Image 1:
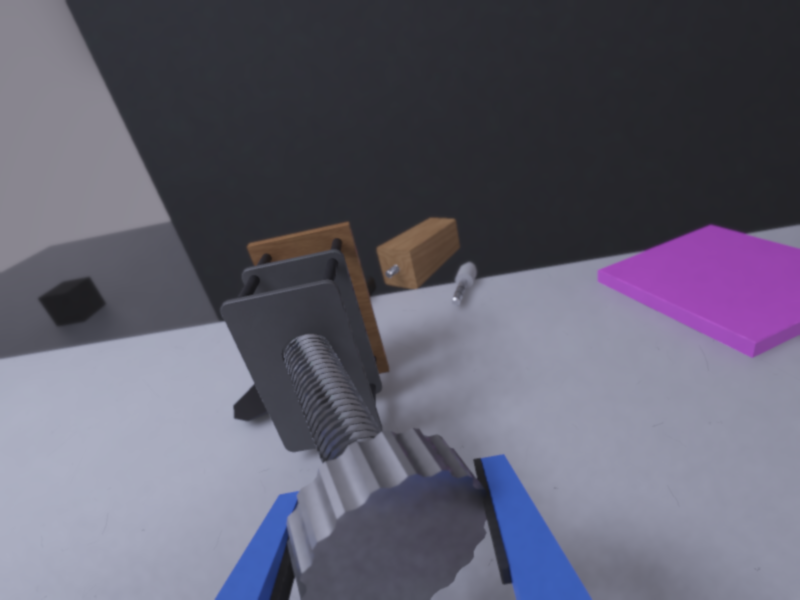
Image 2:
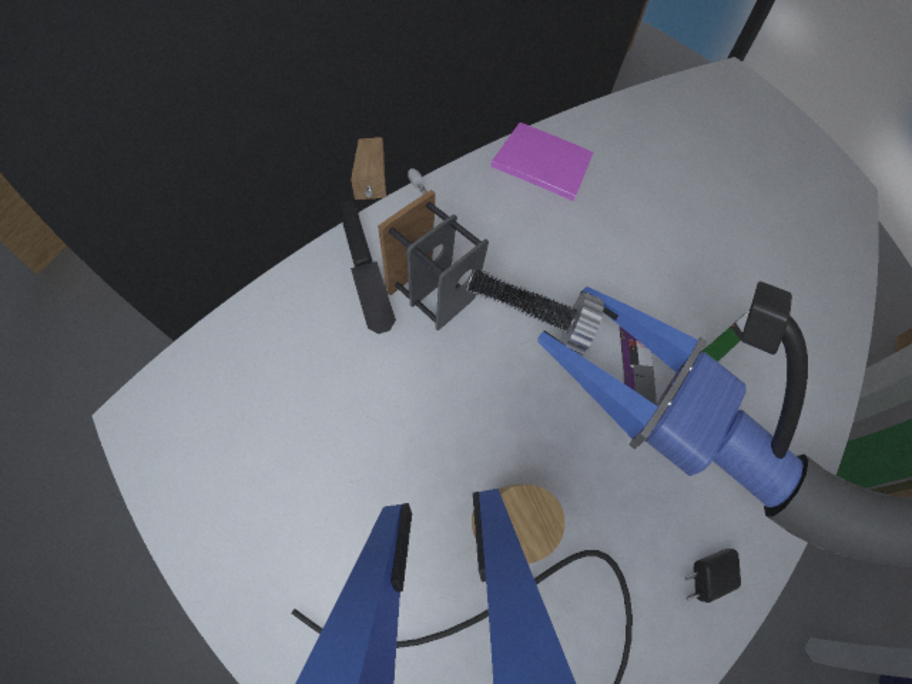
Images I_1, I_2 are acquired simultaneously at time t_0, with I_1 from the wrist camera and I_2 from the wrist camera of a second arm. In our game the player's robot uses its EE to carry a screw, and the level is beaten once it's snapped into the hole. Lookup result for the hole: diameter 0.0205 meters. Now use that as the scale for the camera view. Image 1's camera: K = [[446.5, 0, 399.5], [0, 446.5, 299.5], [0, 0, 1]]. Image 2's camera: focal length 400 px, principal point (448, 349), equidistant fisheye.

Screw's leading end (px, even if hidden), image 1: (307, 353)
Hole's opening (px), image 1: (306, 356)
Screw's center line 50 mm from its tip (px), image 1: (344, 431)
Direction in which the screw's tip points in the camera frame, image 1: [-0.40, -0.39, 0.83]
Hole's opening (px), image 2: (464, 279)
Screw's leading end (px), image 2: (470, 278)
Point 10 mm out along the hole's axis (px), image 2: (474, 288)
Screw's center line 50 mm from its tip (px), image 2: (534, 305)
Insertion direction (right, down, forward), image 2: [-0.71, -0.66, 0.23]
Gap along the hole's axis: 3.5 mm
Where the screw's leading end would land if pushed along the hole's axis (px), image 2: (467, 276)
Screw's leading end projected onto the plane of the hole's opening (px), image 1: (308, 348)
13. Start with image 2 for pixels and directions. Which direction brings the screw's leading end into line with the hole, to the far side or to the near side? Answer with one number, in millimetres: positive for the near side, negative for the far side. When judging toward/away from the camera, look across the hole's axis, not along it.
-1.9
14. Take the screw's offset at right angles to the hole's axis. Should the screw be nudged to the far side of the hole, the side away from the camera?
Yes
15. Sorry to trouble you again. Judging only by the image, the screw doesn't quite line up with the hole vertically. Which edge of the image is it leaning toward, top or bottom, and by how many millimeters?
Top, 3.3 mm
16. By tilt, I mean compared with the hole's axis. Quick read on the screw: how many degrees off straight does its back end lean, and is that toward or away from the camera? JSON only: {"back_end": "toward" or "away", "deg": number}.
{"back_end": "away", "deg": 11.9}
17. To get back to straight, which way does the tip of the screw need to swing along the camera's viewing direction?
Away from the camera
